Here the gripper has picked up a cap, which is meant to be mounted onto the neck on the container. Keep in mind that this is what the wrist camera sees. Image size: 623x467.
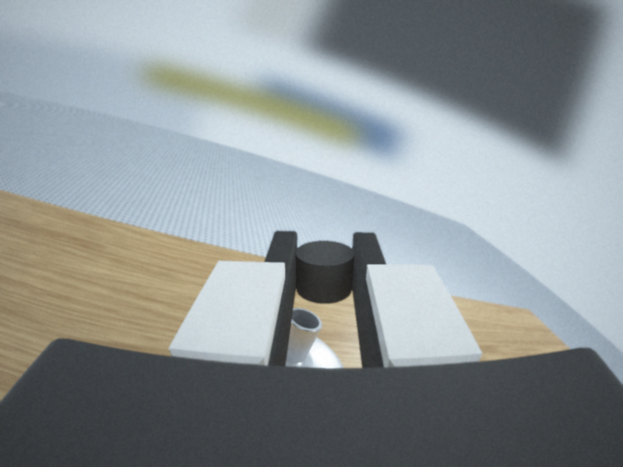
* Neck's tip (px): (305, 318)
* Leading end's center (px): (324, 289)
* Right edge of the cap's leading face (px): (351, 292)
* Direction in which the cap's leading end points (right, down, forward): [-0.01, 0.93, 0.38]
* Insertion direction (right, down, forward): [-0.35, 0.87, 0.33]
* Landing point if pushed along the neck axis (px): (308, 323)

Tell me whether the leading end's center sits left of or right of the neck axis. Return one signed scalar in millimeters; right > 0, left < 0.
2

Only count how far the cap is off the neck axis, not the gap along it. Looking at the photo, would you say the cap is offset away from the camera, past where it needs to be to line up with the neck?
No

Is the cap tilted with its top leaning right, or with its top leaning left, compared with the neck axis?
Left

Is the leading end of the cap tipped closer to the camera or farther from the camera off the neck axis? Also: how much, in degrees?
6 degrees farther

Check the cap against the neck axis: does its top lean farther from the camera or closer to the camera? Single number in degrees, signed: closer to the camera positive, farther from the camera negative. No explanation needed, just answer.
6
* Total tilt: 20 degrees
